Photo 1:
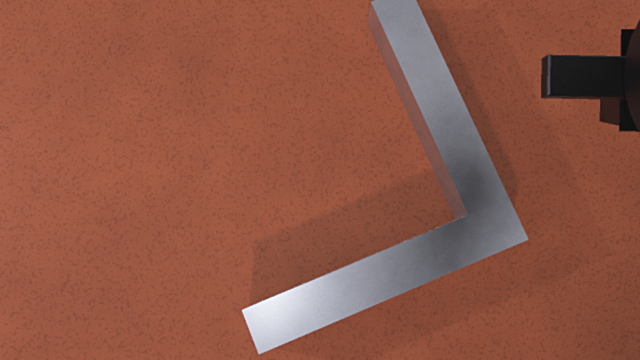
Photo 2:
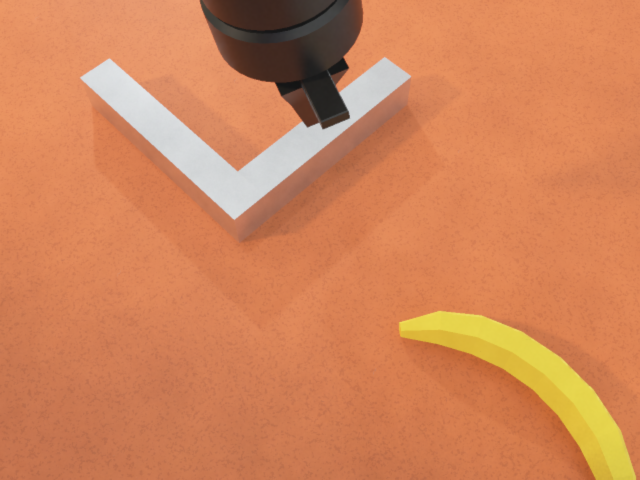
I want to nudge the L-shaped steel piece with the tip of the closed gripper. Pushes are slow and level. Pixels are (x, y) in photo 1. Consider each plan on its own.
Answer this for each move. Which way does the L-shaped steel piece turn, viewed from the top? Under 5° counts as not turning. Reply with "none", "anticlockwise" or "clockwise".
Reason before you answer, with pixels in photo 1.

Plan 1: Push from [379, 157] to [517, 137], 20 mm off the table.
Center of mass: [406, 194]
Looking along the push, its line passes 23 mm left of the center of mass.
Pushing on the left turns it clockwise.
Answer: clockwise

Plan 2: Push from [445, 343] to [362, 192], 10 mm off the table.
Center of mass: [406, 194]
Looking along the push, its line passes 22 mm left of the center of mass.
Pushing on the left turns it clockwise.
Answer: clockwise

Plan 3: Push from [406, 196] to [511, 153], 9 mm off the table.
Center of mass: [406, 194]
Looking along the push, its line passes 1 mm right of the center of mass.
That leaves almost no lever to turn it.
Answer: none

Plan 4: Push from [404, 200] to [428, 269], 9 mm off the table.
Center of mass: [406, 194]
Looking along the push, its line passes 1 mm right of the center of mass.
That leaves almost no lever to turn it.
Answer: none

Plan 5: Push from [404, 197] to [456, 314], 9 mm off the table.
Center of mass: [406, 194]
Looking along the push, its line passes 1 mm right of the center of mass.
That leaves almost no lever to turn it.
Answer: none

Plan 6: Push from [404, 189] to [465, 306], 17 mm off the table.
Center of mass: [406, 194]
The line of the push goes through the center of mass.
That leaves almost no lever to turn it.
Answer: none

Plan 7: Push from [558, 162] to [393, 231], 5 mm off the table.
Center of mass: [406, 194]
Looking along the push, its line passes 17 mm left of the center of mass.
Pushing on the left turns it clockwise.
Answer: clockwise

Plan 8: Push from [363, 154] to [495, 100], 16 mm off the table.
Center of mass: [406, 194]
Looking along the push, its line passes 31 mm left of the center of mass.
Pushing on the left turns it clockwise.
Answer: clockwise
